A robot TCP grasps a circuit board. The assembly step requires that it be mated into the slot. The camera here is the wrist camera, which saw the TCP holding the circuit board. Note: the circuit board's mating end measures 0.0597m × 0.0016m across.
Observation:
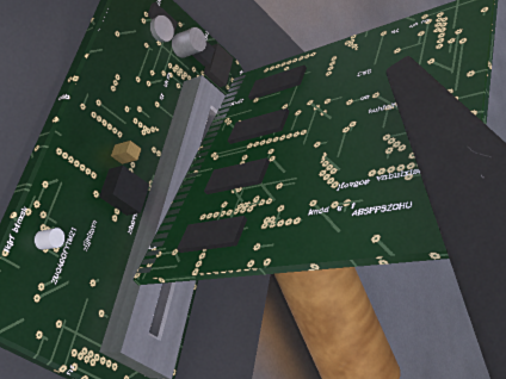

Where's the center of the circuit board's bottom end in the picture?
(192, 166)
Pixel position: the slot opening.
(188, 210)
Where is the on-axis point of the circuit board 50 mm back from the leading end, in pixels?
(402, 115)
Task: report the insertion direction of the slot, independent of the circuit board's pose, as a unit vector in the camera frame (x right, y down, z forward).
[-0.71, 0.28, 0.65]
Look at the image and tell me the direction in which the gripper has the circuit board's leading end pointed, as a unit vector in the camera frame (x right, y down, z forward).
[-0.71, 0.29, 0.65]
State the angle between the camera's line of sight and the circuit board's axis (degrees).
48°
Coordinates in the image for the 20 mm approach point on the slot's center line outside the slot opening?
(251, 200)
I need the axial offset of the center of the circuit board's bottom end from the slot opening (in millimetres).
17.3 mm
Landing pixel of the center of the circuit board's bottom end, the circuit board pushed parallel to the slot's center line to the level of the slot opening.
(139, 177)
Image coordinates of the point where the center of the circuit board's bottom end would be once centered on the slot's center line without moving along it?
(242, 201)
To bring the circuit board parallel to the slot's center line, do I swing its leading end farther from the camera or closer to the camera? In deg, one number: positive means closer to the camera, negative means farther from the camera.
0
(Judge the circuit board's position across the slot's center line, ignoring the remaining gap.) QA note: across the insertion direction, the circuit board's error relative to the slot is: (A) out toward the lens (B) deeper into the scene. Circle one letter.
A
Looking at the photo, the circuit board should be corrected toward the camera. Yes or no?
No
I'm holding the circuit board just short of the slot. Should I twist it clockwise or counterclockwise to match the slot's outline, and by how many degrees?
Counterclockwise, 12 degrees.
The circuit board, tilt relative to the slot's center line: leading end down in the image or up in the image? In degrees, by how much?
down, 1°
